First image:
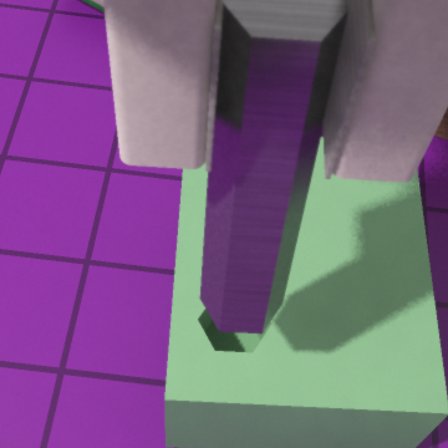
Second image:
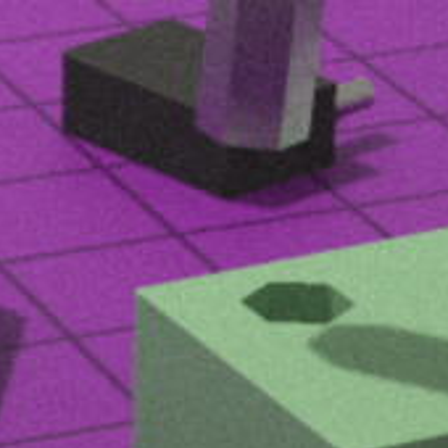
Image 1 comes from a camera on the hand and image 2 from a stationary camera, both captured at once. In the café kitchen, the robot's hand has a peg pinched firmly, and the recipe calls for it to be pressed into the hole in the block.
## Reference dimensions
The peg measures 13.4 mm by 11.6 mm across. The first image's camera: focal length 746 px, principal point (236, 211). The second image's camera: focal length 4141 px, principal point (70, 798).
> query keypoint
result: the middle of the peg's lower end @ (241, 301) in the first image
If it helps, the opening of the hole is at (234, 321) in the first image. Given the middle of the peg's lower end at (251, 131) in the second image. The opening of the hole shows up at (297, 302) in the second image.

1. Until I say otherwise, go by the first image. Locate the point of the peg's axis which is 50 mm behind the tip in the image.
(276, 58)

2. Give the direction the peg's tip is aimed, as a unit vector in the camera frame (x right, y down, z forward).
[-0.07, 0.62, 0.78]

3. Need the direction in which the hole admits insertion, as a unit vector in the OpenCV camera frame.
[-0.07, 0.54, 0.84]

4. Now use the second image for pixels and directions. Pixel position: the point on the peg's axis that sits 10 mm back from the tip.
(261, 49)

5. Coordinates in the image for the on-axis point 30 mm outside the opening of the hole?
(305, 66)

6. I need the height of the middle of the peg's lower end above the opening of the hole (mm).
22.9 mm

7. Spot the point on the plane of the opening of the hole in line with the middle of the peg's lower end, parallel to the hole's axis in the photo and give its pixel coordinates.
(246, 311)

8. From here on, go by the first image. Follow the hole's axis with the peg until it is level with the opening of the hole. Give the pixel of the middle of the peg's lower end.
(231, 355)

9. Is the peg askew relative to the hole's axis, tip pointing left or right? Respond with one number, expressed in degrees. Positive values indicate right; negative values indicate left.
+1

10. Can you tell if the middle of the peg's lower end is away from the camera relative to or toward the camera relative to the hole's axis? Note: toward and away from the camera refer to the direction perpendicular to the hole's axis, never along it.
toward

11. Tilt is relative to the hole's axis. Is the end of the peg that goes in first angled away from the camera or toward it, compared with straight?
toward

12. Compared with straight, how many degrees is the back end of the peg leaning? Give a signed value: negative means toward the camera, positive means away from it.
+6°

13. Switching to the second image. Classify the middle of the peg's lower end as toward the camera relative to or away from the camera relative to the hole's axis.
toward

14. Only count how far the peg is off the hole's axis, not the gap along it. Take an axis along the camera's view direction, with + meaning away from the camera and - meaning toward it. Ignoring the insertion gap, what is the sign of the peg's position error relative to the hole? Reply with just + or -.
-
